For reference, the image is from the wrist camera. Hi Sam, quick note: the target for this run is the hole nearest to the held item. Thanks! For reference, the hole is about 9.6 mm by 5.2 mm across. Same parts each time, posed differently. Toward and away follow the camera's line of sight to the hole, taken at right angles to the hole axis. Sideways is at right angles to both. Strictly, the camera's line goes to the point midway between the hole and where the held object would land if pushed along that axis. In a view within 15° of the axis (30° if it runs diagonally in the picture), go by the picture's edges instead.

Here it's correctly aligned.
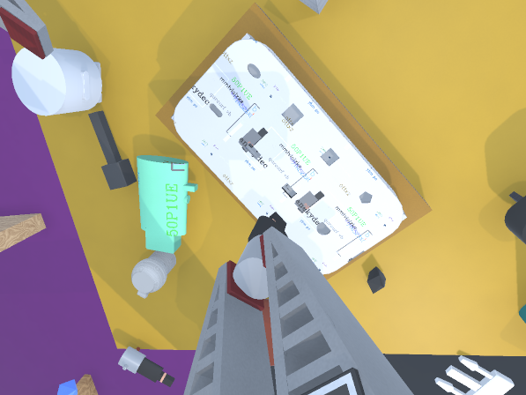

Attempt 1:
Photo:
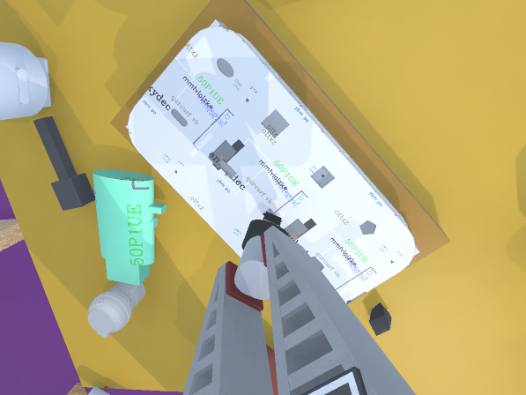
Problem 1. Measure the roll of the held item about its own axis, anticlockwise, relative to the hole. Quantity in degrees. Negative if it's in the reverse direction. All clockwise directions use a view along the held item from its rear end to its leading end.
24.4
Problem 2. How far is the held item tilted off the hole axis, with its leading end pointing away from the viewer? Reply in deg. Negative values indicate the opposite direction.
0.0
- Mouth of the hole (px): (272, 217)
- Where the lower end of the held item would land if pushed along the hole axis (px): (272, 217)
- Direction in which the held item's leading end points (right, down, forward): [0.11, -0.34, 0.93]
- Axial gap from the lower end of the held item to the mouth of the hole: 0 mm

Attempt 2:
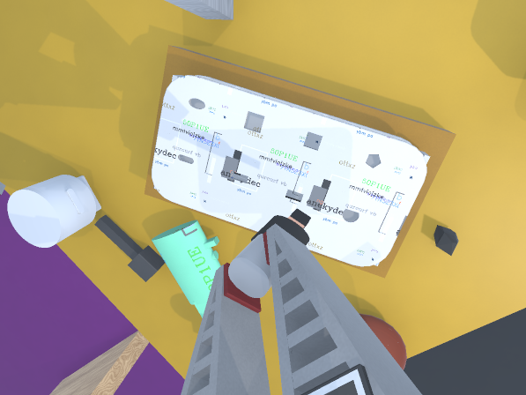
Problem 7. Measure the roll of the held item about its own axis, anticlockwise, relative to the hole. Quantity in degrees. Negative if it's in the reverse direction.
-8.8
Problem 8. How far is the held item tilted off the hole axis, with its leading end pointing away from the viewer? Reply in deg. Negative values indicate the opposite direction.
-8.1
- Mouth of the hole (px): (294, 195)
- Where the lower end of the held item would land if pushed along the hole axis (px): (306, 196)
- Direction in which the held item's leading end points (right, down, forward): [0.46, -0.36, 0.82]
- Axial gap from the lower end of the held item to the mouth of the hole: 29 mm

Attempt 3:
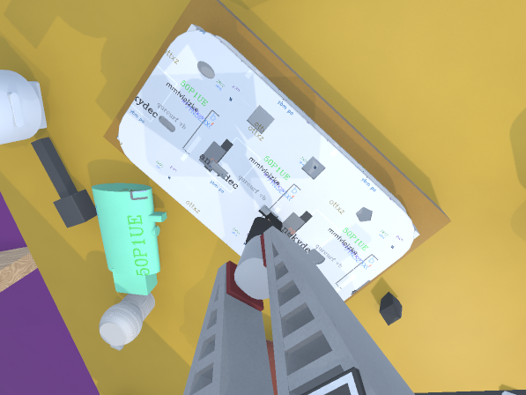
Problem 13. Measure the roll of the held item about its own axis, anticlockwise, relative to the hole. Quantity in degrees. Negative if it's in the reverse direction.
-1.7
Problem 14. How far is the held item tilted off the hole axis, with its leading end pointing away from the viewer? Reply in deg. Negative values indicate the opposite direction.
1.4
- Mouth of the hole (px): (268, 213)
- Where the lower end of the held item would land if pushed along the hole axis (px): (274, 219)
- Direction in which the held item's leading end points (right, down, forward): [0.13, -0.31, 0.94]
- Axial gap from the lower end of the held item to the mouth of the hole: 1 mm

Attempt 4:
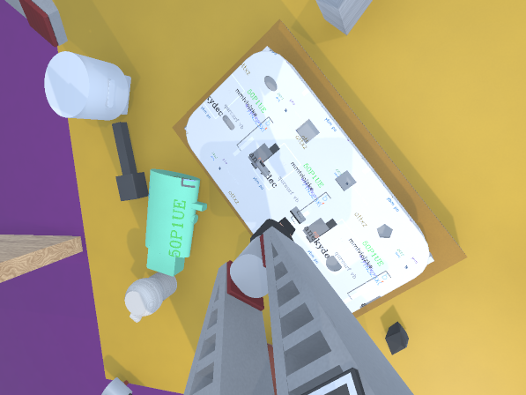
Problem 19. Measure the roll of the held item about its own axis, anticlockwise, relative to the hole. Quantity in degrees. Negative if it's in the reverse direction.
1.9
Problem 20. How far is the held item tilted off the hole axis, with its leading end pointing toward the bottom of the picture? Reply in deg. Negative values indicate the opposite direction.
-5.7
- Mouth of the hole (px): (297, 215)
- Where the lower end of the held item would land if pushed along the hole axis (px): (297, 215)
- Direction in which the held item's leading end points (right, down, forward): [0.30, -0.24, 0.92]
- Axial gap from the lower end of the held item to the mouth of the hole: 23 mm

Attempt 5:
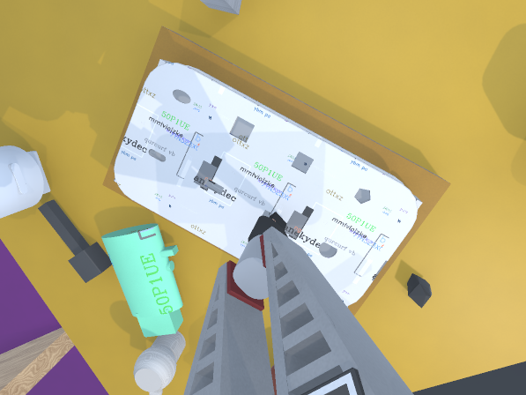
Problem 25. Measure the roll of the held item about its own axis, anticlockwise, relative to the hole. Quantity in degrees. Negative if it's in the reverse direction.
-19.7
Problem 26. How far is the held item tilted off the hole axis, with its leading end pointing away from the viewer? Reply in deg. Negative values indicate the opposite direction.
-4.0
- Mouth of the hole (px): (270, 218)
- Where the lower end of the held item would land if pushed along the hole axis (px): (278, 217)
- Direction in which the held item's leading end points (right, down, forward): [0.18, -0.31, 0.93]
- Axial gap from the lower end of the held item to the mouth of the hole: 3 mm

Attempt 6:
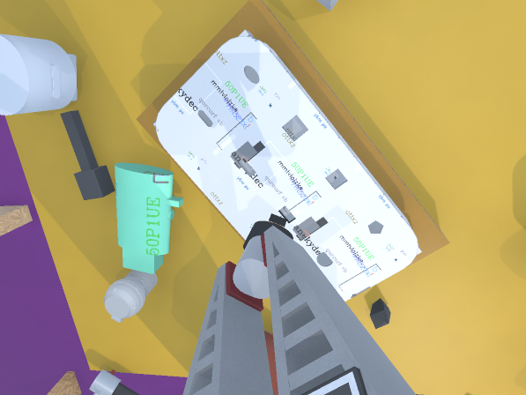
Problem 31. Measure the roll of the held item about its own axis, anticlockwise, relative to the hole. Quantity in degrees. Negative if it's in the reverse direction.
30.3
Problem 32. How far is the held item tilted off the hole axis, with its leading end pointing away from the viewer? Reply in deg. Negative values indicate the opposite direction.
0.0
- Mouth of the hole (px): (287, 214)
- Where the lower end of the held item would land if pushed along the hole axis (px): (281, 209)
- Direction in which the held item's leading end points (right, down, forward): [0.18, -0.31, 0.93]
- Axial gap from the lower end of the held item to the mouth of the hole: 15 mm

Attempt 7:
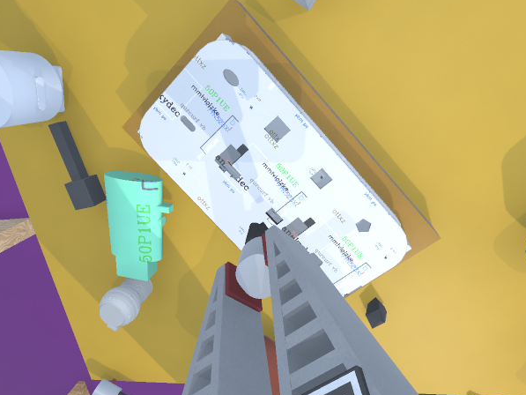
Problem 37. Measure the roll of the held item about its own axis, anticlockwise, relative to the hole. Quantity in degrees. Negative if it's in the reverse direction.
-5.9
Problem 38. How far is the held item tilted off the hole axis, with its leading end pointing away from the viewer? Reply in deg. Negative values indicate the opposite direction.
10.0
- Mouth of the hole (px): (274, 216)
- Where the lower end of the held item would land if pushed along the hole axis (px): (269, 220)
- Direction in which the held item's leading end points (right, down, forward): [0.03, -0.19, 0.98]
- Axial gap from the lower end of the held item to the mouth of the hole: 13 mm
